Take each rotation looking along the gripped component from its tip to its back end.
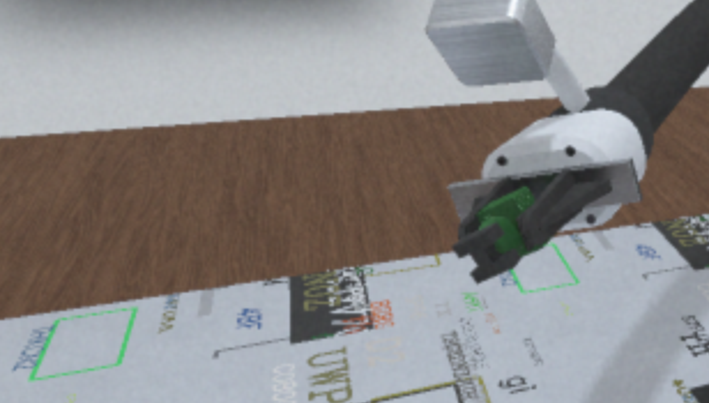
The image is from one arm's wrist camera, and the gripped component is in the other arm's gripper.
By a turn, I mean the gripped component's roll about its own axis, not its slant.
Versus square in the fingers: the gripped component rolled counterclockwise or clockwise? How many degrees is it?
counterclockwise, 15 degrees
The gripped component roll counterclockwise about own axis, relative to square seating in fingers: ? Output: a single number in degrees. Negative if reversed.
15
